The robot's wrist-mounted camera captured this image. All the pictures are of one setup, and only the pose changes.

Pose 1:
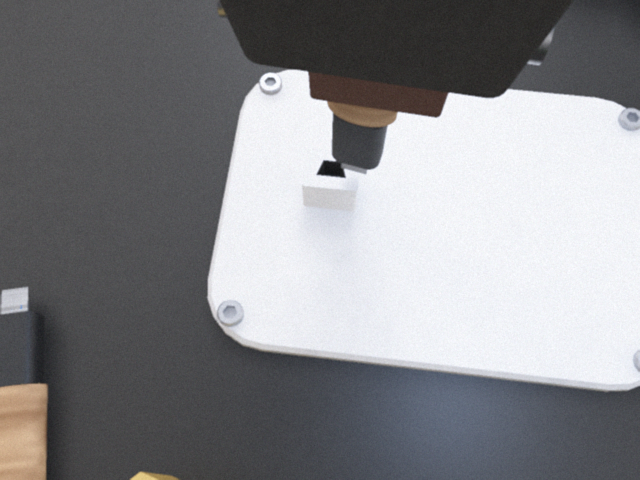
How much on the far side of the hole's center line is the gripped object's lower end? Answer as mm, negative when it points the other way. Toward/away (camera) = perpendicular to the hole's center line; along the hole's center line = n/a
-0.5
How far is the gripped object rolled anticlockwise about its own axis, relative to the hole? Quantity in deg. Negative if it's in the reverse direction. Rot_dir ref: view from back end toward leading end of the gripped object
-11
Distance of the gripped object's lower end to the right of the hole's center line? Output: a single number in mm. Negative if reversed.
4.3
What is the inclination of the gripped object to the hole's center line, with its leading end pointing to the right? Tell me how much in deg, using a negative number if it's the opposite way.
0

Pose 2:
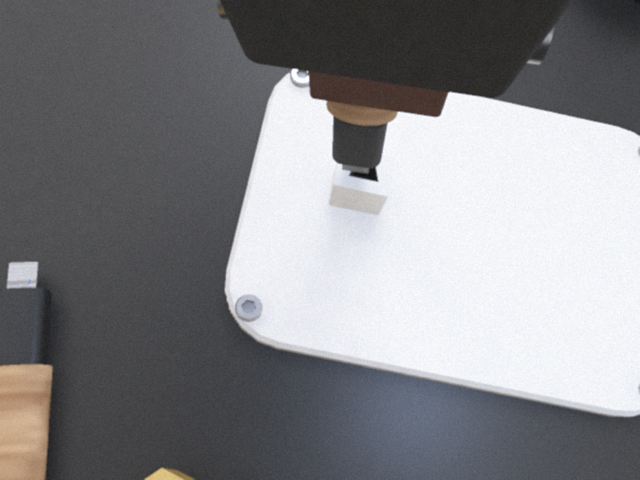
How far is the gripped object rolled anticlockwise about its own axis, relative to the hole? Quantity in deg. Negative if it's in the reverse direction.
1
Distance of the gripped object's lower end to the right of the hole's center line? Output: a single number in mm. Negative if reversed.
-1.9
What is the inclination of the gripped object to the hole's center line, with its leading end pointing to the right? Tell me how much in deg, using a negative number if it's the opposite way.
6

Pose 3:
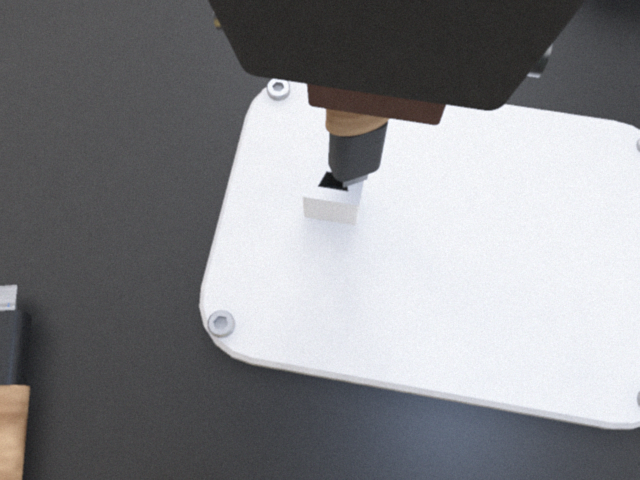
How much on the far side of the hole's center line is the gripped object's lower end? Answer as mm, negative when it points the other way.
0.7
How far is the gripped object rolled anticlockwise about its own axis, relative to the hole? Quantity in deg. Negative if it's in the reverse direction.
32
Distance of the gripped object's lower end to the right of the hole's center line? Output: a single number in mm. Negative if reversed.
3.1
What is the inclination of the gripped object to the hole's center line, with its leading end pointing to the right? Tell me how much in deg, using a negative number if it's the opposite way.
-1

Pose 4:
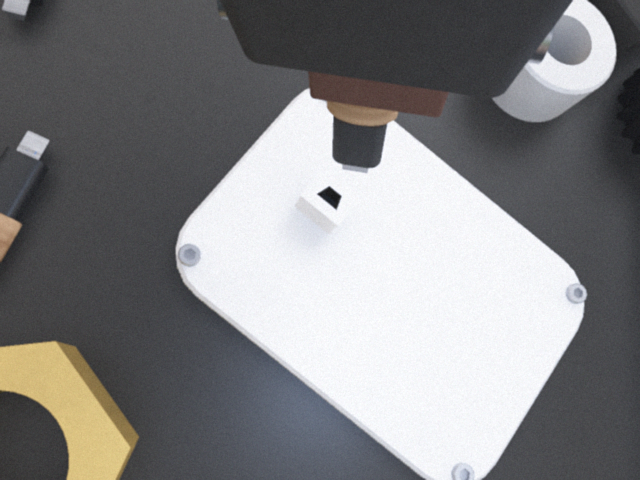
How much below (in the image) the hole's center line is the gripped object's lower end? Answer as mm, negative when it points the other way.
0.1
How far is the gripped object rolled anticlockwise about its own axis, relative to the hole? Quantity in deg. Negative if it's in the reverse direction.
26
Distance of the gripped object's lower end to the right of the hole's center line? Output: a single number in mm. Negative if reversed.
0.0
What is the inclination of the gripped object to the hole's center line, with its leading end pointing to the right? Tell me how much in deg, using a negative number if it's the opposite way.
11
